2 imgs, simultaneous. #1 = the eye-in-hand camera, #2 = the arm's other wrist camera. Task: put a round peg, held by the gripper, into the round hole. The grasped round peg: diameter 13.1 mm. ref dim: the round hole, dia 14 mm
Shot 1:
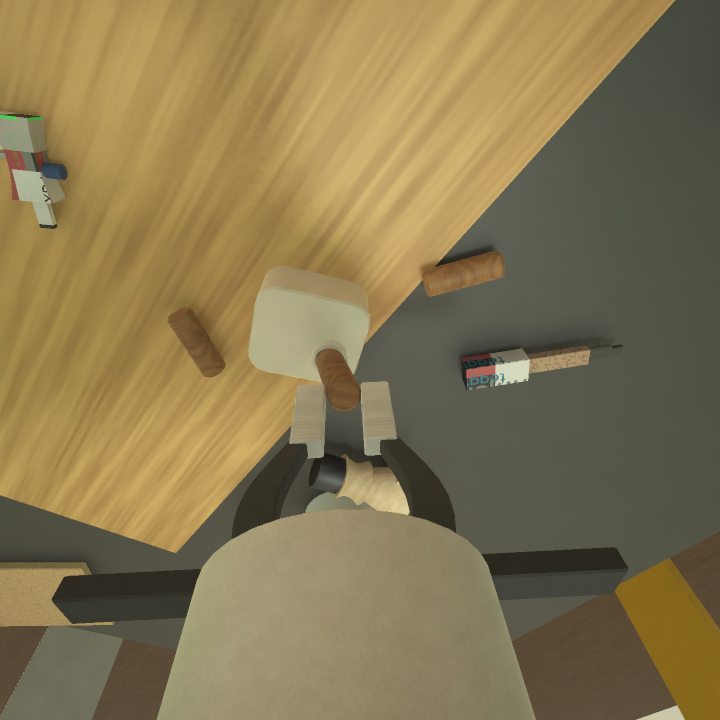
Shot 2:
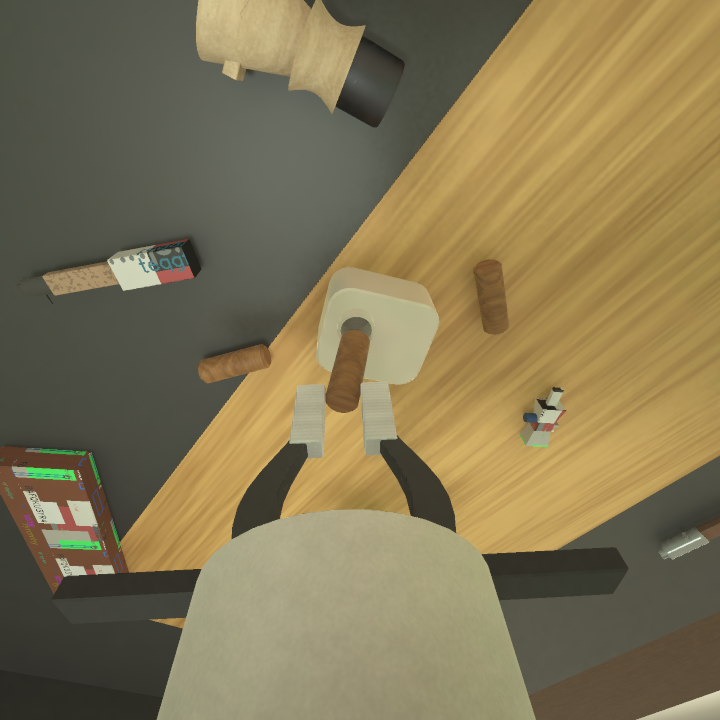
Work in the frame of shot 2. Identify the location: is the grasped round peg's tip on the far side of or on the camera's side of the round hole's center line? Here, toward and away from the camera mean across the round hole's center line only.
far side
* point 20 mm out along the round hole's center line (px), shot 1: [328, 387]
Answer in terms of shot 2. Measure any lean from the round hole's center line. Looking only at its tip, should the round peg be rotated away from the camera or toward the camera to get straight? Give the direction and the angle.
Away from the camera, 11°
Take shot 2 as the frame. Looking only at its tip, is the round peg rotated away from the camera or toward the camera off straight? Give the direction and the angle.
Toward the camera, 11°
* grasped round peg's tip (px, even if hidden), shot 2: [355, 339]
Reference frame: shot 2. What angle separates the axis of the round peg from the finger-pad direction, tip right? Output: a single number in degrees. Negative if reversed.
11
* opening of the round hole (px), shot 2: [356, 330]
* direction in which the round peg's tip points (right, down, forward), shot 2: [0.15, -0.71, 0.69]
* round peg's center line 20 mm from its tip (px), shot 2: [348, 372]
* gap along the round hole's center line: 3.7 mm
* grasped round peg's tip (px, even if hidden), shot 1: [329, 361]
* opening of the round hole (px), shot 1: [329, 360]
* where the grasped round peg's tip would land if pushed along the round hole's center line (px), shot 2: [355, 335]
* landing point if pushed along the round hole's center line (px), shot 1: [330, 356]
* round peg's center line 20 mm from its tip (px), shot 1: [337, 379]
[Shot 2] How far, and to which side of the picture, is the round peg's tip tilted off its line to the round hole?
11° to the right
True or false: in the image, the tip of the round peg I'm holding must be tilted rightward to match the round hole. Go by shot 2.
False
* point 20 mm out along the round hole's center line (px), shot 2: [357, 355]
